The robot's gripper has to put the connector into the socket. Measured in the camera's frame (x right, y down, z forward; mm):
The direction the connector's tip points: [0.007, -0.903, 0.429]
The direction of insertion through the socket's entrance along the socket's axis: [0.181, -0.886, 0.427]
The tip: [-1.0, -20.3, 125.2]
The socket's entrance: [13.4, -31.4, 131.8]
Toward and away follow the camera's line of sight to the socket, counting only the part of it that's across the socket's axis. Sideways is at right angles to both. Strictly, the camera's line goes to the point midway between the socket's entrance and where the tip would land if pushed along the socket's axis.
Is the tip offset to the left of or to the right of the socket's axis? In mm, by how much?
left, 11.9 mm
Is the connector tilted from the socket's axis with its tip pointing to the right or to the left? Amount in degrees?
left, 10°
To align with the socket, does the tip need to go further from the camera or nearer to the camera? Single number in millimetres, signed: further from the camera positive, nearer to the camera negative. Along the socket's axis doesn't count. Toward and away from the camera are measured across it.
0.2
